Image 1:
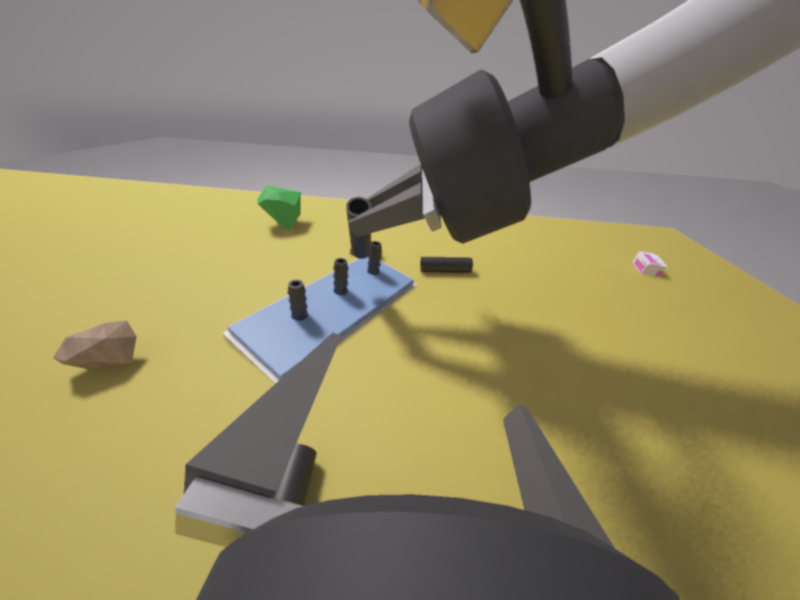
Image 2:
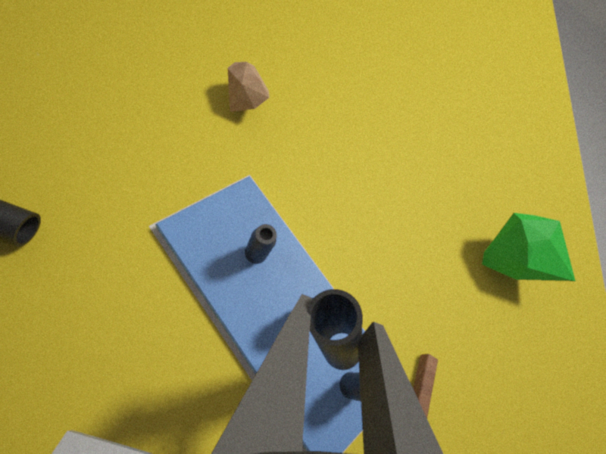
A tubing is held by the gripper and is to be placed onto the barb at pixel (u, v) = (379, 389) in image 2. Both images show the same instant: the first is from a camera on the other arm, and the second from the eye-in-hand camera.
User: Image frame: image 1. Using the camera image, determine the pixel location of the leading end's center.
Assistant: (361, 250)
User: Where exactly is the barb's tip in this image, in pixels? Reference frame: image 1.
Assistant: (376, 243)
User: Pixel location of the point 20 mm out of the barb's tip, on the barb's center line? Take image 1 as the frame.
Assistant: (378, 222)
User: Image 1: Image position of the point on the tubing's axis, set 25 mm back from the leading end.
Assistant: (360, 231)
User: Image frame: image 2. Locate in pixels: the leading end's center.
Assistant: (342, 349)
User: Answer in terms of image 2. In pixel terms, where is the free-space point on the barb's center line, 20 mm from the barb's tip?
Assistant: (406, 394)
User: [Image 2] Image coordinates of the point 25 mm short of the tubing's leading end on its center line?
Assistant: (339, 336)
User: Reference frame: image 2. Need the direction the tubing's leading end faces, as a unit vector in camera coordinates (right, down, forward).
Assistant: [0.15, 0.50, 0.85]
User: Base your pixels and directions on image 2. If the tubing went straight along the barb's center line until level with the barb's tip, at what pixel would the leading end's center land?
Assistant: (338, 349)
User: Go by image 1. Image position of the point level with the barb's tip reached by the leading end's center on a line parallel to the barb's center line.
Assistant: (361, 255)
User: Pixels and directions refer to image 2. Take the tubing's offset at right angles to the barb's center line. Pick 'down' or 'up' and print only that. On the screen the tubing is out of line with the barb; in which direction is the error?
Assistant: up
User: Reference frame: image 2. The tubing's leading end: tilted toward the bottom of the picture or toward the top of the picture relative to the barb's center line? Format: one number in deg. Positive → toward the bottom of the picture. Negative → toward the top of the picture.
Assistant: 7.0
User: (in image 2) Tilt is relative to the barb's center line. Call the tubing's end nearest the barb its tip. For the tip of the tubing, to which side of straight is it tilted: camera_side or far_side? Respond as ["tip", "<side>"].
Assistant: ["tip", "far_side"]
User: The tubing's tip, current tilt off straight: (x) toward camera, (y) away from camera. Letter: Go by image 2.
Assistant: y
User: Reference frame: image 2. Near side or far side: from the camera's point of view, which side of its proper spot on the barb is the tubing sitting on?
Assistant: Near side
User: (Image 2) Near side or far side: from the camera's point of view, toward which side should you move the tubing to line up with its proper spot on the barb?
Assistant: Far side
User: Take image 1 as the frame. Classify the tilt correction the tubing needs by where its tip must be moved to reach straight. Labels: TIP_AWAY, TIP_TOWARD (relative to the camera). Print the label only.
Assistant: TIP_TOWARD
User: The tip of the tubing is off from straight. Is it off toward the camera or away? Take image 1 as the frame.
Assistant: away
